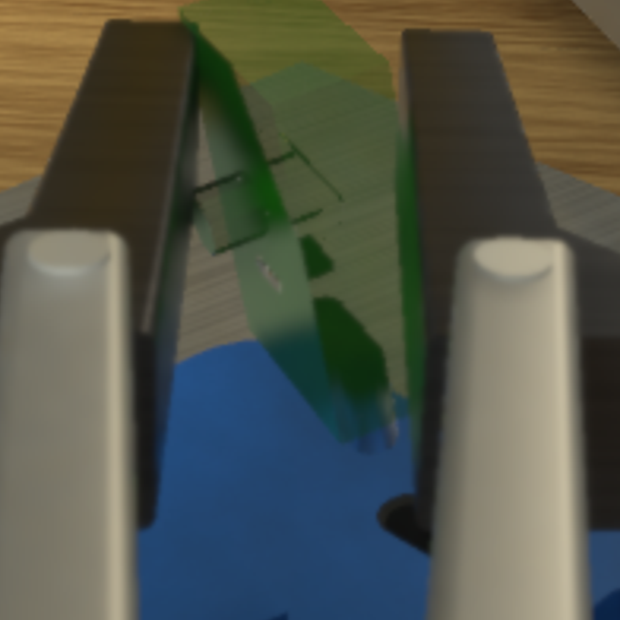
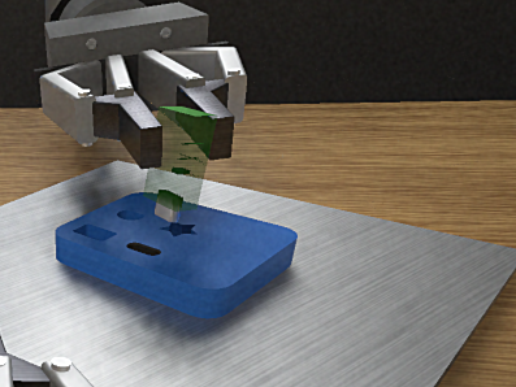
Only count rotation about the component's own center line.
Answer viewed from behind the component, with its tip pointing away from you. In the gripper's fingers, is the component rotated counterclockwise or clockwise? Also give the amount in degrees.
25 deg counterclockwise

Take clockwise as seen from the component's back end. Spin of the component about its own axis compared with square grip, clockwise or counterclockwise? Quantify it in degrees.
25 deg counterclockwise

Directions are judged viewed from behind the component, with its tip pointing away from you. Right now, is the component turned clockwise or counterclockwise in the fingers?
counterclockwise
